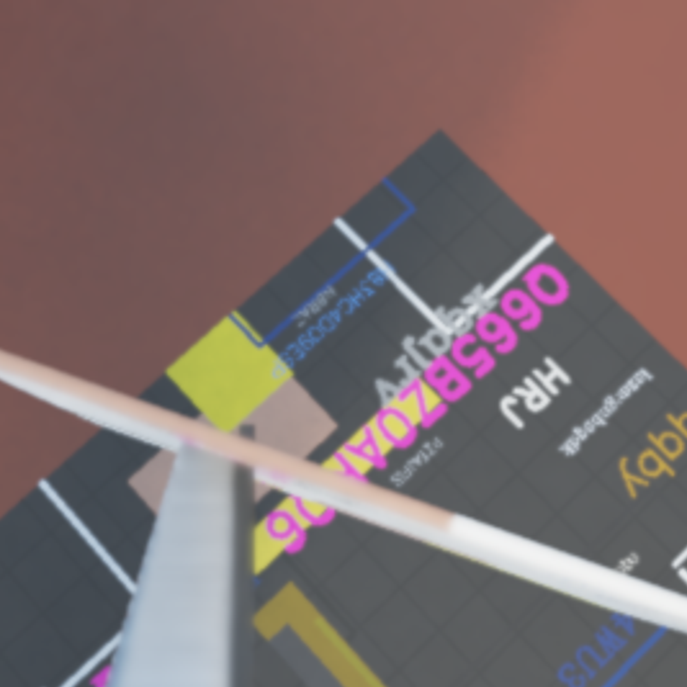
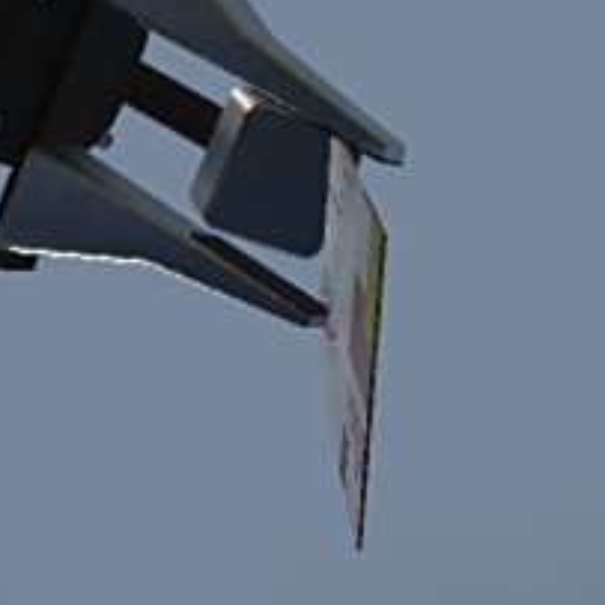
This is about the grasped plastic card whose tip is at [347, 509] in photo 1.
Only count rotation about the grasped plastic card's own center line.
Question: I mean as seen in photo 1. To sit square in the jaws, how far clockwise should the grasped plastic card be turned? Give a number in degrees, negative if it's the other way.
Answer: -19
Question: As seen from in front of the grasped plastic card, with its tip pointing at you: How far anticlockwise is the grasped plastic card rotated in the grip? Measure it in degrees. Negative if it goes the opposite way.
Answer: 19
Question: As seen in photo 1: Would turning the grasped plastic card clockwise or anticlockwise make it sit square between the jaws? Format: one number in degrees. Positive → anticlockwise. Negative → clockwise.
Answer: 19
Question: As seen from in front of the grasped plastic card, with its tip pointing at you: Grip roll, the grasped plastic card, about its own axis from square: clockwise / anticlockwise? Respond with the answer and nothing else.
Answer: anticlockwise
